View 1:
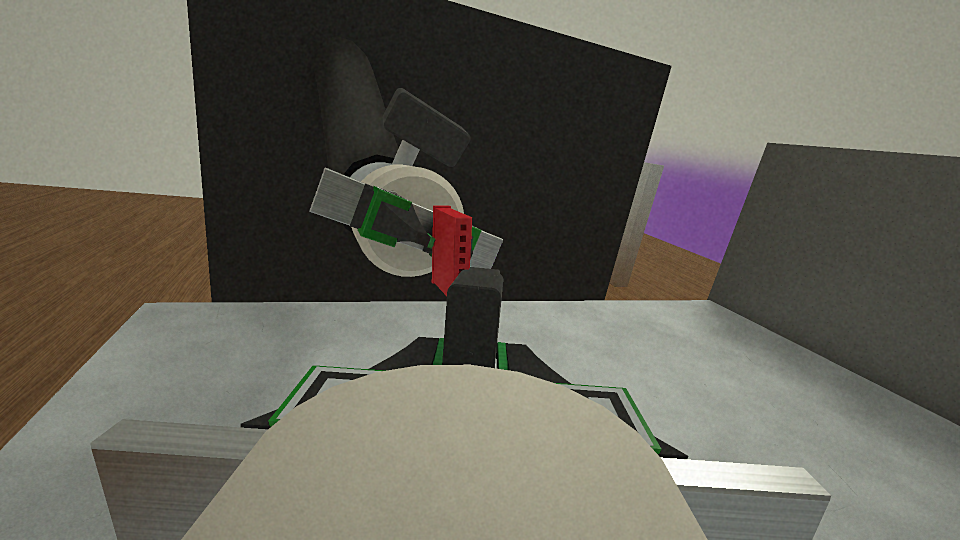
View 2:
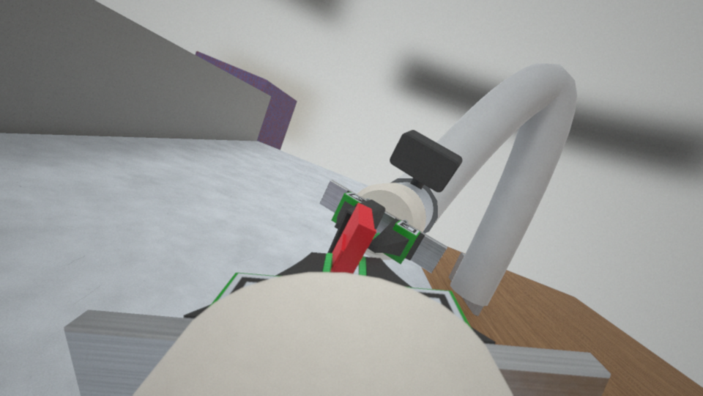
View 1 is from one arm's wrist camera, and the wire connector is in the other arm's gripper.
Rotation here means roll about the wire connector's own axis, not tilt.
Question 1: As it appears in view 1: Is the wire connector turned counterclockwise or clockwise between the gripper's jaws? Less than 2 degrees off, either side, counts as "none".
counterclockwise
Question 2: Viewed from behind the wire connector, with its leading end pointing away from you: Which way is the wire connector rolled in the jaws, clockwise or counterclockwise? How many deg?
clockwise, 21 degrees
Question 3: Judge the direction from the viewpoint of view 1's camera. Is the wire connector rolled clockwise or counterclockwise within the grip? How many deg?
counterclockwise, 21 degrees
